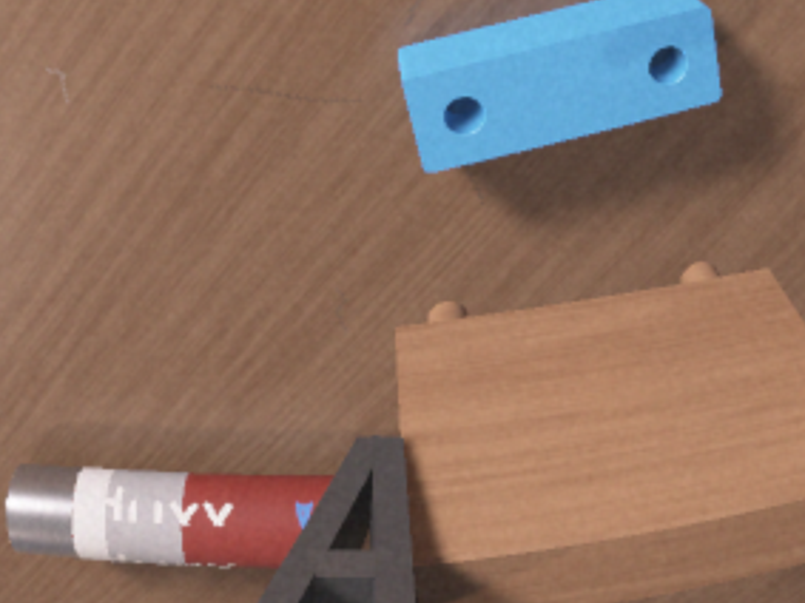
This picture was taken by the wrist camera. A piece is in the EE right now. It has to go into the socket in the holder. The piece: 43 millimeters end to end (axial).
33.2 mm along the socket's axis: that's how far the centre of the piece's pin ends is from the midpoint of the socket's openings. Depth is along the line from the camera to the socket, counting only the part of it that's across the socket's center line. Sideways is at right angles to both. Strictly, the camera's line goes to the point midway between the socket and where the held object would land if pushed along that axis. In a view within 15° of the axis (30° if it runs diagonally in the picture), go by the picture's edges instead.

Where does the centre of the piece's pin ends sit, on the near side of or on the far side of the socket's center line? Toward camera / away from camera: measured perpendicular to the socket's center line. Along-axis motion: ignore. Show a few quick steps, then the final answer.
Leading end at [575, 296], socket at [567, 90]
Gap along the axis ≈ 33.2 mm
Pushed straight in, it lands at [528, 173]
Its miss has a component of 57.9 px to the far side
Scale that way ≈ 6.12 px/mm
Offset = 57.9 / 6.12 = 9.5 mm
Final answer: Far side

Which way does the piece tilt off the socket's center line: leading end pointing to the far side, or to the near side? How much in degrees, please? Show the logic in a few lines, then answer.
If it were straight, the piece would be seen about 36° from end-on
It's seen about 35° from end-on
Its rear end leans 36 - 35 = 1° to the near side, so its leading end points to the far side
Final answer: 1 degree to the far side

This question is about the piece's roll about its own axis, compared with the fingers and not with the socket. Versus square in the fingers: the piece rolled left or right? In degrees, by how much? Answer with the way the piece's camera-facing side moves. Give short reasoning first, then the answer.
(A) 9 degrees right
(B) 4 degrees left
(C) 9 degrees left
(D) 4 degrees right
Across its leading end, its midline runs from [428, 317] to [715, 273]
Square in the fingers, that would run from [427, 298] to [713, 292]
So it's rolled about 9° left
Final answer: C

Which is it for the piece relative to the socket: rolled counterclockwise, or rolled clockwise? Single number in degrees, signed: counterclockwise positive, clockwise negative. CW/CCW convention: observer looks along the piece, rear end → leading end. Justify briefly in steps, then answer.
Across its leading end, its midline runs from [428, 317] to [715, 273]
Matched to the socket, that would run from [431, 329] to [715, 260]
So it's rolled about 6° clockwise
Final answer: -6

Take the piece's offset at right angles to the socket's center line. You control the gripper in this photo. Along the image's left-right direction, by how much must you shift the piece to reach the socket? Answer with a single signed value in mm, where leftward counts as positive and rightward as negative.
-10.3 mm

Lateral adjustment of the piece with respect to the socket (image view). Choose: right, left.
Right
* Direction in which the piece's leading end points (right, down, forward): [0.02, -0.34, 0.94]
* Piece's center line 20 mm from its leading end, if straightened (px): [613, 402]
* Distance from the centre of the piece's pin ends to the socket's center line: 14.0 mm
